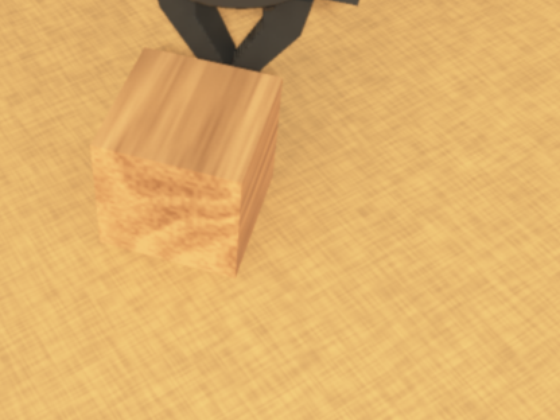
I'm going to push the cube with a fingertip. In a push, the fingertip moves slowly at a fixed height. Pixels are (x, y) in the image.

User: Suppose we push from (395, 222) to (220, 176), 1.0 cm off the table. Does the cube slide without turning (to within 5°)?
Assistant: No
